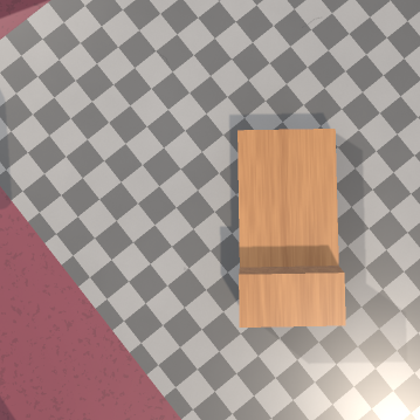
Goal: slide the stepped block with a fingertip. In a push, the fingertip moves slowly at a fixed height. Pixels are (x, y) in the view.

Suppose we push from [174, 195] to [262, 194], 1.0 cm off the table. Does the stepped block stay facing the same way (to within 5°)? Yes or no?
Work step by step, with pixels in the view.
In the view, it goes mostly right.
The center of mass is at [288, 237].
The push's line passes above the center of mass.
Pushing right, above the center of mass, turns it clockwise.
Answer: No
